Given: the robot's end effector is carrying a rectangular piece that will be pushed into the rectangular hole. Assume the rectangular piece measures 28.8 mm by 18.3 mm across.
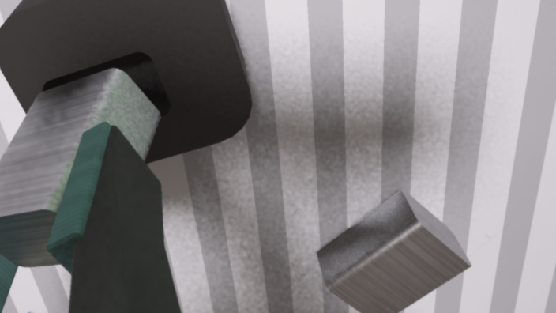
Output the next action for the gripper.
Tilt the rectangular piece's back end 7° to the right and 22° toward the viewer, pivoting on its leading end. Turn it 12° clockwise, as seen from its back end. Shift the rectangular piece 2 mm to the right and 2 mm away from the viewer. Then guide it straight in.
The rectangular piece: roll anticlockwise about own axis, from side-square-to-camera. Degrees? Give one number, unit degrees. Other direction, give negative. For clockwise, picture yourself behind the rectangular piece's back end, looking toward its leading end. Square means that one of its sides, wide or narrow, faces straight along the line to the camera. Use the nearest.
-34
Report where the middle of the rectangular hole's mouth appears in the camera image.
[106, 98]
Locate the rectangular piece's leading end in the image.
[97, 106]
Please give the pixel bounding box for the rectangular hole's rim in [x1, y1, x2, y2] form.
[37, 48, 174, 144]
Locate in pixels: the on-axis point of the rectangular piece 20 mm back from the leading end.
[66, 173]
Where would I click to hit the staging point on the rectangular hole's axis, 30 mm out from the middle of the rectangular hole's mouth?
[88, 166]
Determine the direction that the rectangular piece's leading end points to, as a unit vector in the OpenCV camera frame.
[0.24, -0.73, 0.64]
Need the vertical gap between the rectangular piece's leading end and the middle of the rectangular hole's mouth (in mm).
8 mm
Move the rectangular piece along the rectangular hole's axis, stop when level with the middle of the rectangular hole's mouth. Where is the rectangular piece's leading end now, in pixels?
[102, 90]
